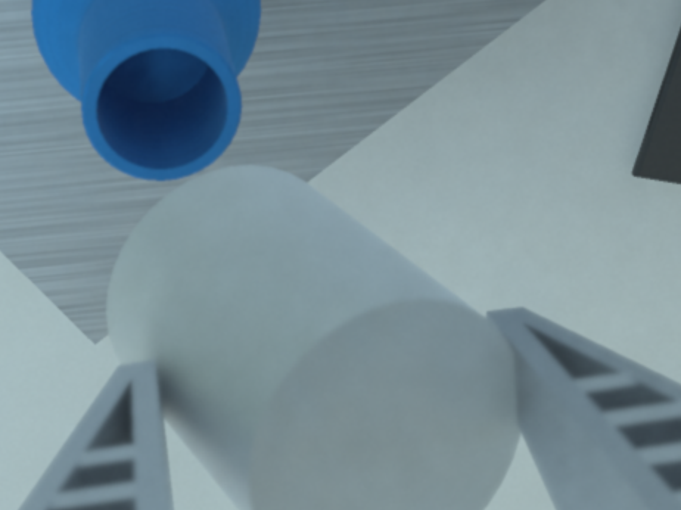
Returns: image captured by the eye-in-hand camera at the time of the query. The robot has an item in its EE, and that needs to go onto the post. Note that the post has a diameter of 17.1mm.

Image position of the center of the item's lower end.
(228, 287)
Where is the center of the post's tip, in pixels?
(162, 109)
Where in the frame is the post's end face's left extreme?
(82, 123)
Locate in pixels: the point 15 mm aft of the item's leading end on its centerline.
(307, 364)
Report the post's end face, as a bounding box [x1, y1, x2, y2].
[81, 34, 242, 182]
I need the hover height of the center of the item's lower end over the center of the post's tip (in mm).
37
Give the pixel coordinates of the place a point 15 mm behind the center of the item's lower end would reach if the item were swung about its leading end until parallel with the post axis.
(246, 381)
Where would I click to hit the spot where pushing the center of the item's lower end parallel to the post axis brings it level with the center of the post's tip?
(194, 120)
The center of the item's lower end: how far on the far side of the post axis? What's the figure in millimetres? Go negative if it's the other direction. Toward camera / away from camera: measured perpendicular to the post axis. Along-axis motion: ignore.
+2
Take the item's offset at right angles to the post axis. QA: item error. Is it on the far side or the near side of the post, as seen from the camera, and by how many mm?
Far side, 2 mm
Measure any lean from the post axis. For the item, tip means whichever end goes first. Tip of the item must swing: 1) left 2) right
2
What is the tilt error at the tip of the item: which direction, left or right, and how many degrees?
Left, 19°
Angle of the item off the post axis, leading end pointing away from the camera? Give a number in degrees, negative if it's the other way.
0
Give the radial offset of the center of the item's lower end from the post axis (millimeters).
4
